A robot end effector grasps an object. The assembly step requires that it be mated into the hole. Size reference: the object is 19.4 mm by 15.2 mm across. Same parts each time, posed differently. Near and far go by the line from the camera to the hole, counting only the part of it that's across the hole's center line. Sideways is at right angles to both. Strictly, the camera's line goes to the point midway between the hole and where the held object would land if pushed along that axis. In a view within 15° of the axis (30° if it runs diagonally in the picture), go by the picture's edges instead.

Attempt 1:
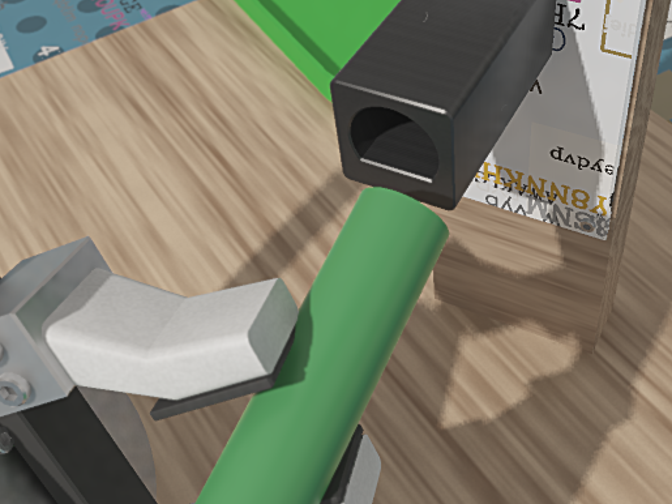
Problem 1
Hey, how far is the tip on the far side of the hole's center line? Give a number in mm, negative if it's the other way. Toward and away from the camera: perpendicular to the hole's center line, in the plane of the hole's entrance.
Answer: 3.0
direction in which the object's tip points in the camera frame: [0.41, -0.85, 0.34]

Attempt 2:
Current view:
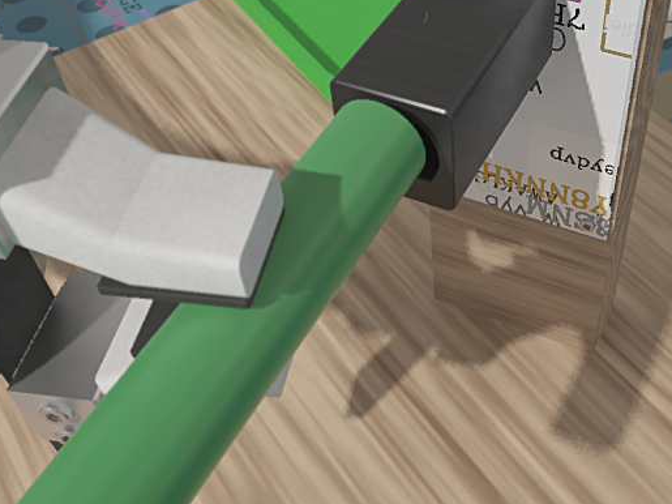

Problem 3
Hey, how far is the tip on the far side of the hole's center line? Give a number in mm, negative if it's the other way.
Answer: -5.0
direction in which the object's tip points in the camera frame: [0.43, -0.69, 0.58]
